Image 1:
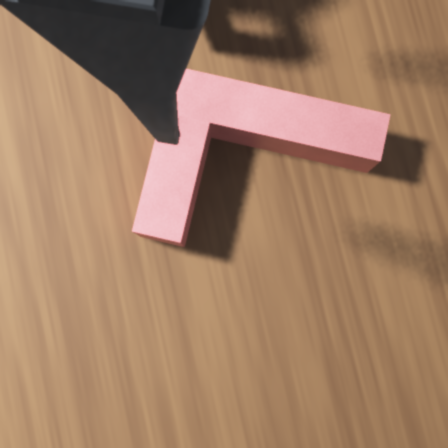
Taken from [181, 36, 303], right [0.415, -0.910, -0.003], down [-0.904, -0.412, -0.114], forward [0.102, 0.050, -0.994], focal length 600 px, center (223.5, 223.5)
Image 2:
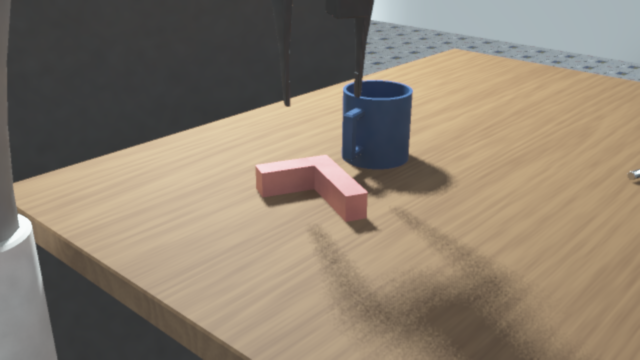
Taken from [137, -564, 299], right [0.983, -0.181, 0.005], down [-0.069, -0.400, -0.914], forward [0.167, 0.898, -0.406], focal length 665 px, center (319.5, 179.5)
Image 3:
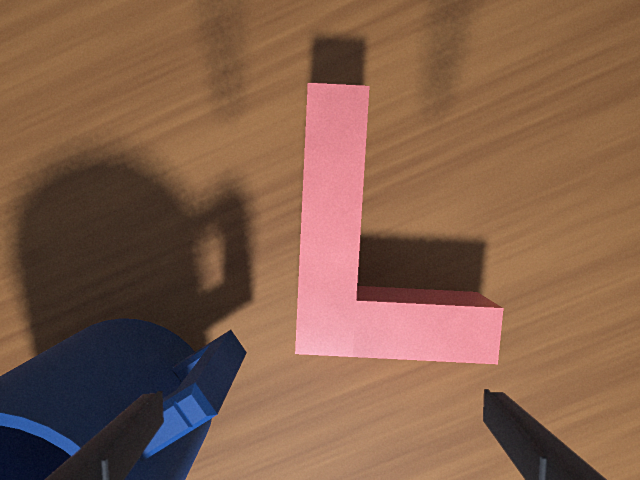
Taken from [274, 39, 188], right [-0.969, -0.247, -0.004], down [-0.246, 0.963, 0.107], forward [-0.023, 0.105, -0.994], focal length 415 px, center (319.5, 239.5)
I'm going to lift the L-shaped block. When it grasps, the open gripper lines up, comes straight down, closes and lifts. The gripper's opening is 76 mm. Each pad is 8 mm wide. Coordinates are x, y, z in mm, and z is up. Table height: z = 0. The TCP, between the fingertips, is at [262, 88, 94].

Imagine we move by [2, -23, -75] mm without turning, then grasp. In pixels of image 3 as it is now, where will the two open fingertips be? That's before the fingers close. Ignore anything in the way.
[240, 261] and [424, 260]

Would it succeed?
Yes.

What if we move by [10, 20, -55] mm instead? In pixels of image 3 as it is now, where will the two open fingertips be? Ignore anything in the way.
[183, 374] and [385, 373]

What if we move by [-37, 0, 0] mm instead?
[313, 442] and [630, 441]

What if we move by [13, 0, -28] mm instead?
[155, 350] and [405, 348]

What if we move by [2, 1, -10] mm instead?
[168, 389] and [458, 388]

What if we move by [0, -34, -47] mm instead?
[236, 245] and [458, 244]

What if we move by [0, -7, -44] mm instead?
[216, 323] and [438, 322]
